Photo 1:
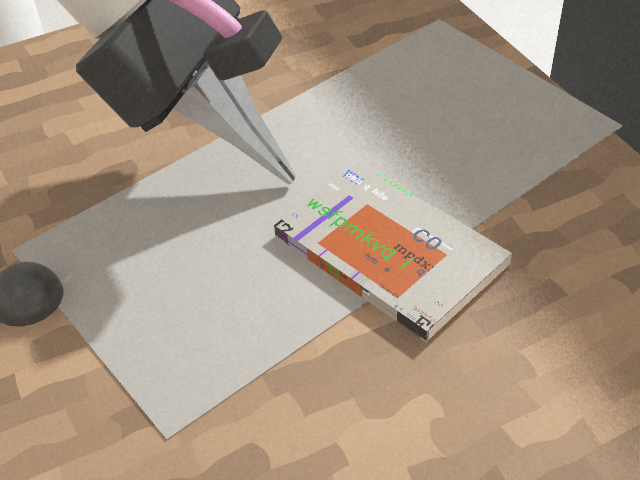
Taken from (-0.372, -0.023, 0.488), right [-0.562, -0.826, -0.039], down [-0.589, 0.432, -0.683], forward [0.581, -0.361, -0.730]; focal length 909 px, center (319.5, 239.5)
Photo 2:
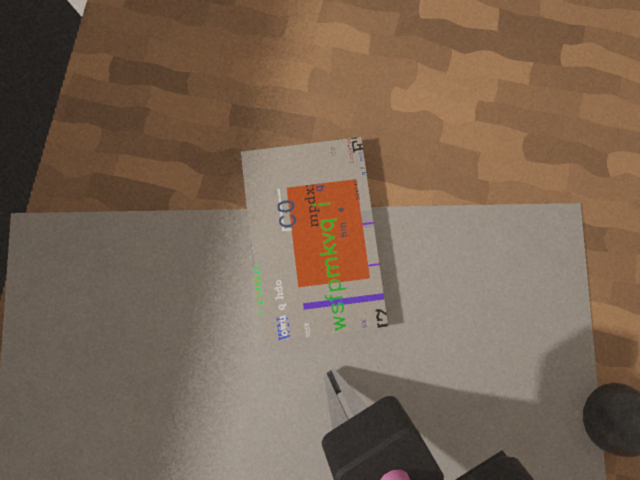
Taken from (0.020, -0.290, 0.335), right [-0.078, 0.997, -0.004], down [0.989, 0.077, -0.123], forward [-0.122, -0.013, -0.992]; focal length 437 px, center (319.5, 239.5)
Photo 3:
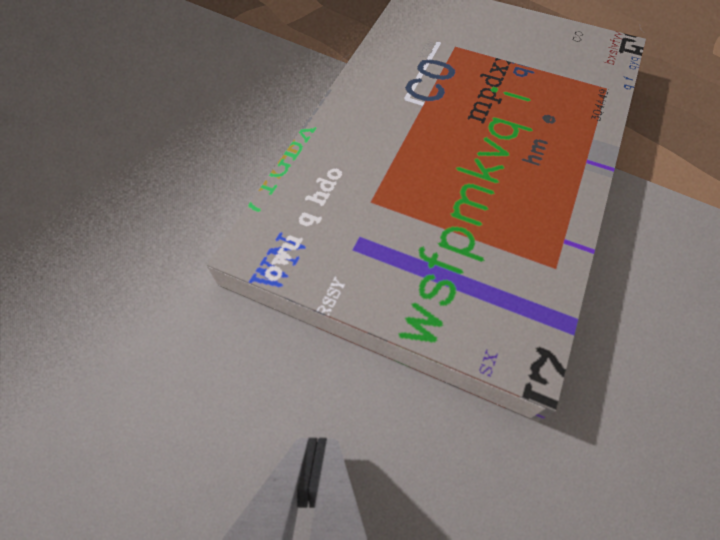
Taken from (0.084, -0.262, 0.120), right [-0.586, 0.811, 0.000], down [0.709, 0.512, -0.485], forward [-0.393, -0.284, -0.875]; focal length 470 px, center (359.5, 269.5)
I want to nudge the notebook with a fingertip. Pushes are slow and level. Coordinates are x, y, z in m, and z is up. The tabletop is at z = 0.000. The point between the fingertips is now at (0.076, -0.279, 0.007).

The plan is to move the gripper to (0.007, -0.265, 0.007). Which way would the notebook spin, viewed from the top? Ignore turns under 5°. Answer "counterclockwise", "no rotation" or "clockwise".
counterclockwise
